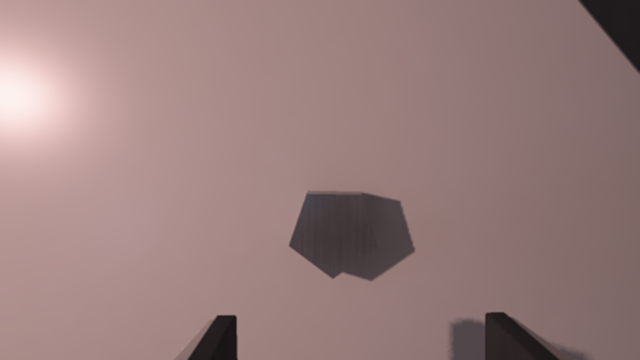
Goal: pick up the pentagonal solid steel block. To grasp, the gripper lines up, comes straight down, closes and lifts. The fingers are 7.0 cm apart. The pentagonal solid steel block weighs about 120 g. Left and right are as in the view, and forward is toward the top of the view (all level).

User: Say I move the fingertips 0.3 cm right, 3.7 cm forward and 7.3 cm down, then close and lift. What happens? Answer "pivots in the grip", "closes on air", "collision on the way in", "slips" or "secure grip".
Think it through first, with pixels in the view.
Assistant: Open fingertips: (274, 200) and (434, 198)
Their height above the table: 0.7 cm
Way in: clear.
The fingers overlap it by 1.0 cm from their tips.
Width at the pads: 3.0 cm
Once gripped, the pads press on it about 20° from head-on.
Weight: about 120 g
Center of mass: (333, 229), 1.1 cm horizontally from the middle of where it's gripped
The pads can hold that.
Answer: secure grip

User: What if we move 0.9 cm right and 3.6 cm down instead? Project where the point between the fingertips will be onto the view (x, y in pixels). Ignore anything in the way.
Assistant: (378, 309)

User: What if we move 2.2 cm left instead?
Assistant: (283, 350)

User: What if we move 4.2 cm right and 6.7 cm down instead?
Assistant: (446, 286)
